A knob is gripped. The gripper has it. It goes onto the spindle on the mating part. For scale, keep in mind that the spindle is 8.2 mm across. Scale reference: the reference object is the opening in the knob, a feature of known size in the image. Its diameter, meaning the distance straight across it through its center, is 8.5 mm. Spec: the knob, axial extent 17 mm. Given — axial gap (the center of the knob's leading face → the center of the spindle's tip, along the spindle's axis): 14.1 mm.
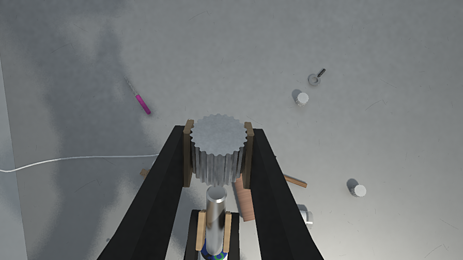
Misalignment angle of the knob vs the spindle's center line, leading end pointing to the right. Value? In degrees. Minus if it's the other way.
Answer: 0
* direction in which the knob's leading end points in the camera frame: [-0.06, 0.69, 0.73]
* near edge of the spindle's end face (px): (216, 199)
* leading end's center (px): (217, 165)

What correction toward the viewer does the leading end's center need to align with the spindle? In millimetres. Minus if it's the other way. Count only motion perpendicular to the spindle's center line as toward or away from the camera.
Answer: +2
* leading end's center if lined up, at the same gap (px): (217, 170)
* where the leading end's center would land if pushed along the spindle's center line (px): (216, 187)
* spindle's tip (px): (216, 192)
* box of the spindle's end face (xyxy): [208, 185, 225, 199]
